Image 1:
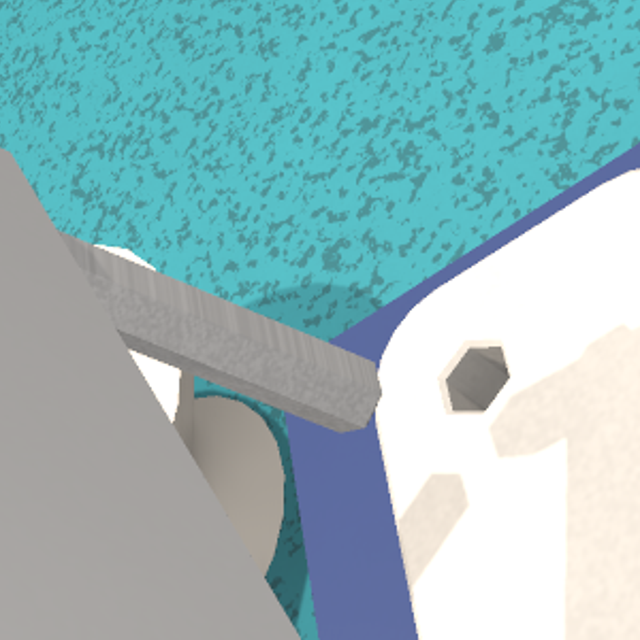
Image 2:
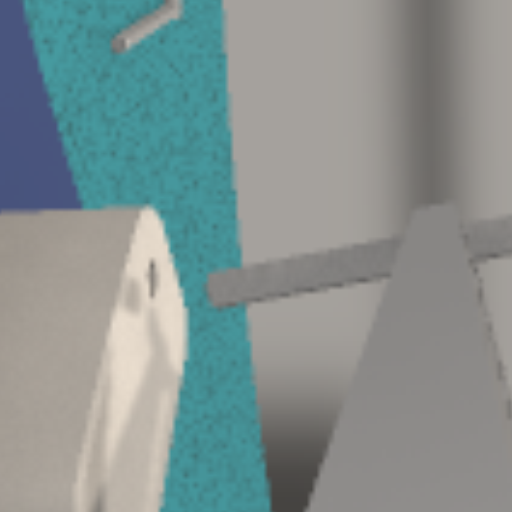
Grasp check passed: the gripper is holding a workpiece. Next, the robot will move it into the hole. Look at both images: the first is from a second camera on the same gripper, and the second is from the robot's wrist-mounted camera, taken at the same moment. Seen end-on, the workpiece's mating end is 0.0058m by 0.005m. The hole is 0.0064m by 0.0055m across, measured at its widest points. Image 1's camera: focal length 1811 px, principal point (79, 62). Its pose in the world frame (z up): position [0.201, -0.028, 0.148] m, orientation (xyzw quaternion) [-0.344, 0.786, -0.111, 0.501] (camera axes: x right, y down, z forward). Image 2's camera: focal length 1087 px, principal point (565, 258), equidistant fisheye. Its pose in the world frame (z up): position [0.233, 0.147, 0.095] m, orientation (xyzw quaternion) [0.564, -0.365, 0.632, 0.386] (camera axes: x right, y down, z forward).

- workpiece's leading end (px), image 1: (361, 399)
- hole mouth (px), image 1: (473, 376)
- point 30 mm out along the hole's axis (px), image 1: (213, 191)
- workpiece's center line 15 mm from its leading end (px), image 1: (193, 330)
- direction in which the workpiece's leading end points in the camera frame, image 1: [0.85, 0.39, 0.36]
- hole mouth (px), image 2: (154, 279)
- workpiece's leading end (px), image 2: (212, 291)
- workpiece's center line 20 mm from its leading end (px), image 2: (336, 267)
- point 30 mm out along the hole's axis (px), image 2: (340, 274)
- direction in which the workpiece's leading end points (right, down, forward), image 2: [-0.98, 0.18, 0.05]
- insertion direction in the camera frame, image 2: [-0.99, 0.03, -0.10]
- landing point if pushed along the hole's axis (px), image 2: (142, 293)
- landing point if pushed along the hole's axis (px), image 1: (453, 461)

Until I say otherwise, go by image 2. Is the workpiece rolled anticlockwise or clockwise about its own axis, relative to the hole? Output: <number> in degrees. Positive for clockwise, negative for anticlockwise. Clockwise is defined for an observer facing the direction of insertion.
-3

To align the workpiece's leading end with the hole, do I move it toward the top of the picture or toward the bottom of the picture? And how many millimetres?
2.1 mm up

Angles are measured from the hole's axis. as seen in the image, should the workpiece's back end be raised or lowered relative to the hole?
it should be lowered.

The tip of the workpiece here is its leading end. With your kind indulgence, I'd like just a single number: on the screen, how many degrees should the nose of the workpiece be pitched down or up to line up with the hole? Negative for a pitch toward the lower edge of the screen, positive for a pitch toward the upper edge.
+9°

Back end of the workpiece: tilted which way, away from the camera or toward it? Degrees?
Toward the camera, 9°

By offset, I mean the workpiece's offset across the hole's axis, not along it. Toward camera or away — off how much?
6.8 mm toward the camera.

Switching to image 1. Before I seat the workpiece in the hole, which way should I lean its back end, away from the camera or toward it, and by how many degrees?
Toward the camera, by 7 degrees.

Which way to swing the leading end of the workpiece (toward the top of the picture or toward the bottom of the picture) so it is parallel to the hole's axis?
down

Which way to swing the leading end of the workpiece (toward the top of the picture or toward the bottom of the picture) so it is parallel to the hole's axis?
down
